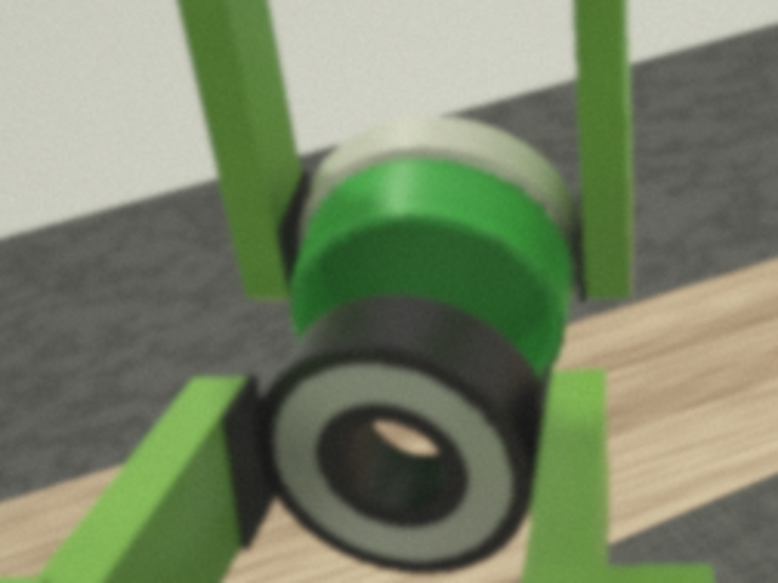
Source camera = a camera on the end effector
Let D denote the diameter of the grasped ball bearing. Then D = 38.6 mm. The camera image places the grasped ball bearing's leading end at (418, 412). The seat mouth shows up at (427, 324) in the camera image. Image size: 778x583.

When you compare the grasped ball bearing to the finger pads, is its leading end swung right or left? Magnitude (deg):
right, 9°
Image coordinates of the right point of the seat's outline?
(549, 347)
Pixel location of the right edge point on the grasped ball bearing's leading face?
(550, 451)
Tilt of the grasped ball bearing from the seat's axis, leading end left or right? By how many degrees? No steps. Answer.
right, 10°
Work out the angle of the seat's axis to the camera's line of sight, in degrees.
44°
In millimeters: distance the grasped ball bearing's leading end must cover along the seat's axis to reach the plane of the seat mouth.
25 mm
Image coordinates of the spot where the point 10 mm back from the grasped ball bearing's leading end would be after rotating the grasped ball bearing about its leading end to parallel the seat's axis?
(409, 466)
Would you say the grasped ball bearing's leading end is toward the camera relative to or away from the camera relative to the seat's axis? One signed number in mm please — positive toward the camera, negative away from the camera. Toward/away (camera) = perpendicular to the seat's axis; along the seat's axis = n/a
7
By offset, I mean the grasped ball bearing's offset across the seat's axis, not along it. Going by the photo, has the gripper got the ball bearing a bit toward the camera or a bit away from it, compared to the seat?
A bit toward the camera, 7 mm.
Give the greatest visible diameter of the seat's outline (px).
250 px
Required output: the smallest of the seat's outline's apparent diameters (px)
178 px
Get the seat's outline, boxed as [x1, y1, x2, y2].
[303, 227, 551, 409]
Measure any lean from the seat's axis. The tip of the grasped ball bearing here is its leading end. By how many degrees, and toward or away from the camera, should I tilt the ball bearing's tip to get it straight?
9 degrees, toward the camera.
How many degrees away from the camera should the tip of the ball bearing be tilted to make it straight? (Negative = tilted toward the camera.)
-9°
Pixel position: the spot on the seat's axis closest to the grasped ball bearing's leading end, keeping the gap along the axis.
(405, 442)
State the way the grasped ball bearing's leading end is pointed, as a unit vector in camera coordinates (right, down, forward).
[0.17, -0.56, 0.81]
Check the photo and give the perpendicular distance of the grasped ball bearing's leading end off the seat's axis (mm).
7 mm
